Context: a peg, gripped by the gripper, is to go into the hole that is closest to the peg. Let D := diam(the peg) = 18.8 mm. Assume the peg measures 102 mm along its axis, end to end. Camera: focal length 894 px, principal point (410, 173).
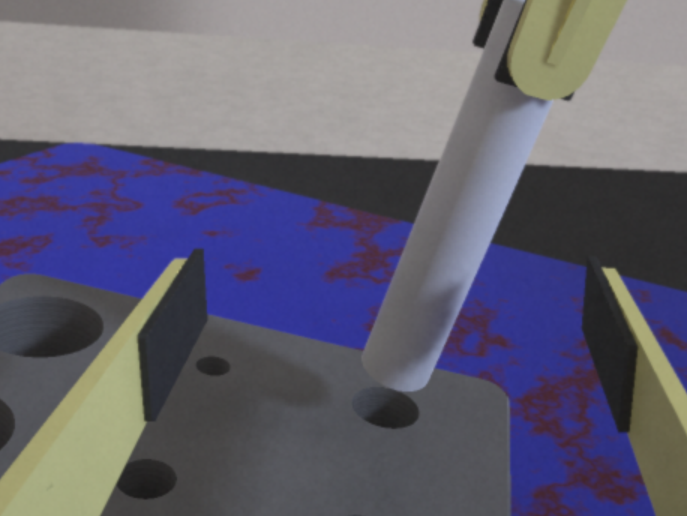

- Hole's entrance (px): (385, 407)
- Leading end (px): (395, 366)
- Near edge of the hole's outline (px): (380, 427)
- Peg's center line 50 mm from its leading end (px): (462, 208)
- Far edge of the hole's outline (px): (389, 388)
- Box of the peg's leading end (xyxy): [361, 343, 428, 391]
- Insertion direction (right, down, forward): [-0.20, 0.92, 0.33]
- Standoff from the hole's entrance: 20 mm
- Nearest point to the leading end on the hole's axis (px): (399, 346)
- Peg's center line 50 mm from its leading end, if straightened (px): (435, 193)
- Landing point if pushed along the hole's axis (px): (380, 429)

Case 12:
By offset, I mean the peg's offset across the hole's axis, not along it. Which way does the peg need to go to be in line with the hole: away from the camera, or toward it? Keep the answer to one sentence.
It needs to go away from the camera.

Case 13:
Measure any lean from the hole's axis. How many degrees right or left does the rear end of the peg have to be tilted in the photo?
8.0° left.

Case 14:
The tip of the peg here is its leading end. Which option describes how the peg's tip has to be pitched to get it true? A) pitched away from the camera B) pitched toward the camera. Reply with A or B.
B

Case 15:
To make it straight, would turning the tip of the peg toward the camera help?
Yes
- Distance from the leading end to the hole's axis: 11 mm
